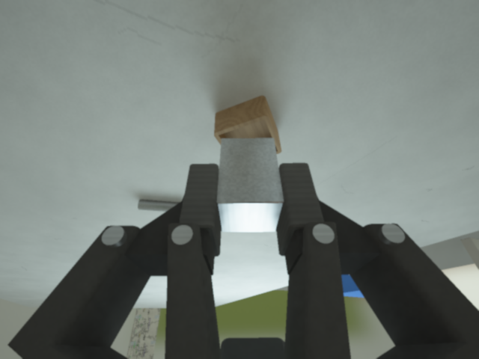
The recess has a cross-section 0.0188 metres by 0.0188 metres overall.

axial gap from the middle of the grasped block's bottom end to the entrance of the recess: 10 mm
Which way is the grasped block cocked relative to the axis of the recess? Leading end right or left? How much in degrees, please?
right, 1 degree
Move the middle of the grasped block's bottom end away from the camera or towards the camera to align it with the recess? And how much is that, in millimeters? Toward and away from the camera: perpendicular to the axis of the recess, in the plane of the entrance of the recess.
away, 4 mm
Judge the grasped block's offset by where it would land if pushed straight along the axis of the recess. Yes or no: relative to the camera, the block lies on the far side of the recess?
No
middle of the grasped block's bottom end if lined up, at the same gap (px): (250, 162)
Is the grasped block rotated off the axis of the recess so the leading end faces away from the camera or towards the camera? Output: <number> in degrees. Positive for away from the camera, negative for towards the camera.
+4
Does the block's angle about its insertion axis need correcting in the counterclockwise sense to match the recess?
Yes.
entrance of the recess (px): (249, 143)
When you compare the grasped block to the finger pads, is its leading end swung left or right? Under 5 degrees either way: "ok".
ok
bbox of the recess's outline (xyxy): [218, 119, 277, 162]
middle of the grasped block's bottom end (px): (247, 156)
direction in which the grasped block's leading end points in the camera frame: [0.00, -0.78, 0.62]
